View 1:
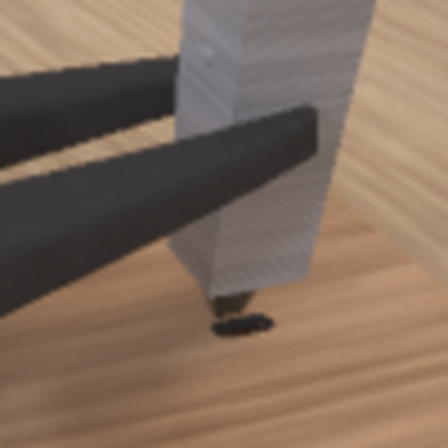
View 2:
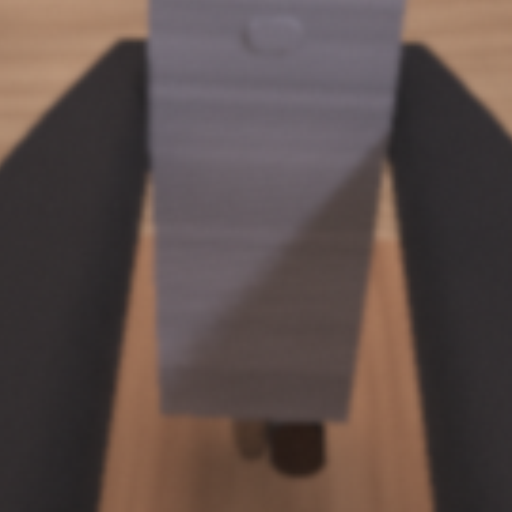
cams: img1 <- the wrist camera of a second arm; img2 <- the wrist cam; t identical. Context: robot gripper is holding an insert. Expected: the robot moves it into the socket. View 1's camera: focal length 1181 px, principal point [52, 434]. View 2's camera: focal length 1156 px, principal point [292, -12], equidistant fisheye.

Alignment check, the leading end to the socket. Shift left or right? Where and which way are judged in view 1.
Right
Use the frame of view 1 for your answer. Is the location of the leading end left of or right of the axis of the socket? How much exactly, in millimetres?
3 mm left
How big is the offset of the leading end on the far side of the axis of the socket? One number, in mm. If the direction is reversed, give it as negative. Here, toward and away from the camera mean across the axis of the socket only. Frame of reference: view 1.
4
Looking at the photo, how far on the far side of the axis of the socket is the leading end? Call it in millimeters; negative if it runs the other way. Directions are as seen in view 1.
4
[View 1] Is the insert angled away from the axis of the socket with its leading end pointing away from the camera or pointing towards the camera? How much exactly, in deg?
1° away
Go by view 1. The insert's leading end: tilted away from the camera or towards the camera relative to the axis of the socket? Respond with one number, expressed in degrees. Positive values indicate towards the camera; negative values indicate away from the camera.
-1
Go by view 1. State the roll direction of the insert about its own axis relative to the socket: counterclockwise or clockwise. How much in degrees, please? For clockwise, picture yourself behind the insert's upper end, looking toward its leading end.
0°
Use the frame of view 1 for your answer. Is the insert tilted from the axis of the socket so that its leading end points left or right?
Left
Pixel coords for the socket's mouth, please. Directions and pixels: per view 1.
[242, 326]
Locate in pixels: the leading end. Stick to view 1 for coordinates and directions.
[227, 311]
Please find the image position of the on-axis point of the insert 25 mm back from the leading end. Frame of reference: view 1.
[245, 198]
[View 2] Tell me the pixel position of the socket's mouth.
[297, 439]
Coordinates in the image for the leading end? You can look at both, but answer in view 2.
[251, 441]
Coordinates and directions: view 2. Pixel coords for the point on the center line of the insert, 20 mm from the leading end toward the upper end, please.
[258, 296]
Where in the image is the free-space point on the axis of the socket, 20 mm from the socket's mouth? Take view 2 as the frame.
[301, 297]
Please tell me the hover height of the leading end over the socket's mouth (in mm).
0
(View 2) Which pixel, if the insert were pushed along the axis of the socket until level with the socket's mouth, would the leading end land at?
[251, 443]
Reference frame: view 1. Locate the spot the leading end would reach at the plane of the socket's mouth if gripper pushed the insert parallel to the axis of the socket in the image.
[227, 312]
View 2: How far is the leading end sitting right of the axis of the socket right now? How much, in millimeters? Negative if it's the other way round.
-5
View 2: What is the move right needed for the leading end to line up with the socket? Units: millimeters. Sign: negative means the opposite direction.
5
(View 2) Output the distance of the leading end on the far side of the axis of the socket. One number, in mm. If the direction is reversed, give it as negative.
-1
